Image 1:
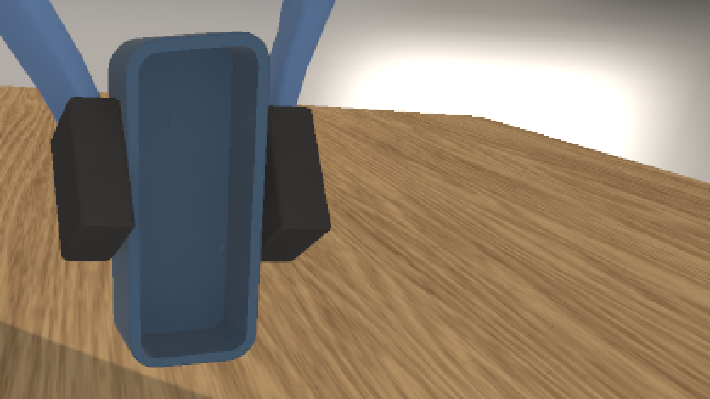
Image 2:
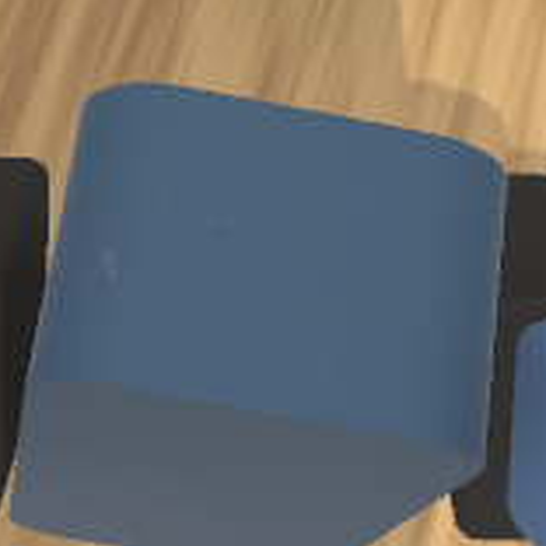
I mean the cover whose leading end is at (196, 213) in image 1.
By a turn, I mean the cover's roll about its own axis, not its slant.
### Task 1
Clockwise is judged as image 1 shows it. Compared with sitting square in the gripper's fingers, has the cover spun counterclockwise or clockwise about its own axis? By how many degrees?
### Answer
7° counterclockwise
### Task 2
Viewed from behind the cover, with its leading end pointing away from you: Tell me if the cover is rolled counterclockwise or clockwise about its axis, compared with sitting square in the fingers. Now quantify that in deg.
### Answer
7° clockwise
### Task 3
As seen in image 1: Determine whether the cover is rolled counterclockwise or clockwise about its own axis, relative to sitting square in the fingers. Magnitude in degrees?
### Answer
7° counterclockwise
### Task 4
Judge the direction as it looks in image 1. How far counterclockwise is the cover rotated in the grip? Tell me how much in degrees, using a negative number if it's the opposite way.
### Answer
7
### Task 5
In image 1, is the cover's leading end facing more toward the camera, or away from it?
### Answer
toward
